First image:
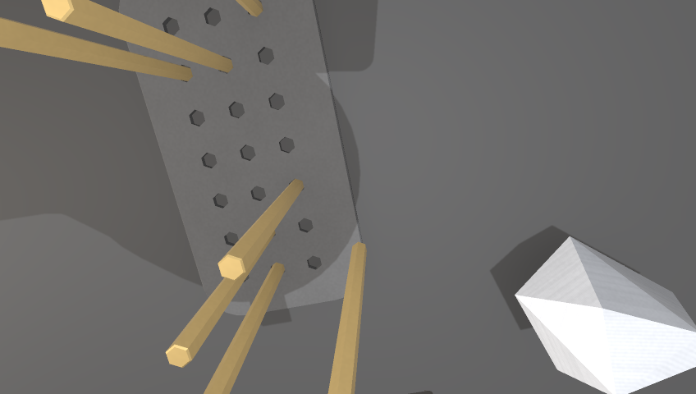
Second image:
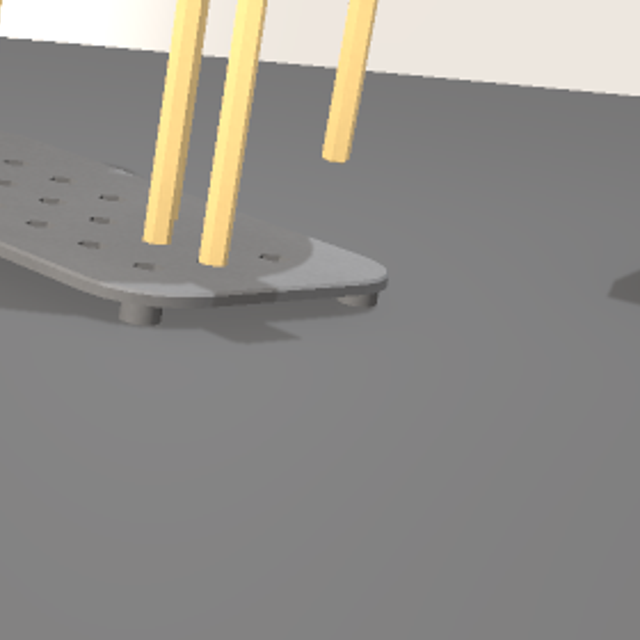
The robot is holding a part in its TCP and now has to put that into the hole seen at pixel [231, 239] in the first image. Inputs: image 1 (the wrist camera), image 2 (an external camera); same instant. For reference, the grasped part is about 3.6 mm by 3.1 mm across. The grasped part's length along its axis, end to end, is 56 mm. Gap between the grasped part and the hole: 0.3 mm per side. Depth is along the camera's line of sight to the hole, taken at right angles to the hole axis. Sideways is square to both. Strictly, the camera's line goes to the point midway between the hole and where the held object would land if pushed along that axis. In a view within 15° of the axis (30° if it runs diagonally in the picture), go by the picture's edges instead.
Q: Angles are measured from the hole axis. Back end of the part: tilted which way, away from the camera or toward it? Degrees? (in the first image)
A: Away from the camera, 8°

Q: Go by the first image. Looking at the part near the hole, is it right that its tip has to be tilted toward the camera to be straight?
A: No

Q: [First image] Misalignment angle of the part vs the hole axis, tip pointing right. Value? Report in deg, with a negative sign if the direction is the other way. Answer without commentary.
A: 0

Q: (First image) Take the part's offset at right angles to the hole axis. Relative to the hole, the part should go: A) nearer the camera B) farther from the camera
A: B

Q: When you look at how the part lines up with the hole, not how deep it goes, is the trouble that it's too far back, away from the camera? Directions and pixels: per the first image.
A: No

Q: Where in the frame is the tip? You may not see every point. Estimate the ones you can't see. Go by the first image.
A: (359,248)

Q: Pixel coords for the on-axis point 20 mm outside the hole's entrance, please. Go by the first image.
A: (201,270)

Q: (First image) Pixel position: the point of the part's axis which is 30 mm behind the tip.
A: (348,336)

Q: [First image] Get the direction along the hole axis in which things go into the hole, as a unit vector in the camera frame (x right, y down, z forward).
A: [0.02, -0.23, 0.97]

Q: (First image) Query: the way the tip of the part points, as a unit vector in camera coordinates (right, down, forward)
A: [0.09, -0.35, 0.93]

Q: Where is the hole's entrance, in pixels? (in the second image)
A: (93,245)

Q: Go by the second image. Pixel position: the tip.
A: (335,159)

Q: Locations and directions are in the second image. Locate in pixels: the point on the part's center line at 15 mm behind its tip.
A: (355,46)

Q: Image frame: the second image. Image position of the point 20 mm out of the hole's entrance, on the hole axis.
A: (115,85)

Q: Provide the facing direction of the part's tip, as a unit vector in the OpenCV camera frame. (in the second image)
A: [-0.07, 0.86, 0.50]

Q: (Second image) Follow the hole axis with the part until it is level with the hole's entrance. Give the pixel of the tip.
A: (321,241)

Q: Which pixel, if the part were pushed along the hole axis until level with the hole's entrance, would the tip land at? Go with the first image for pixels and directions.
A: (359,233)

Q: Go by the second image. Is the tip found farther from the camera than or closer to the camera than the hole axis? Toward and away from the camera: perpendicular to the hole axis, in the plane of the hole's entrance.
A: farther

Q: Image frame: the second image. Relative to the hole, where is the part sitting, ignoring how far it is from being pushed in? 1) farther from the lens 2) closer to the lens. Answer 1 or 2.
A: 1
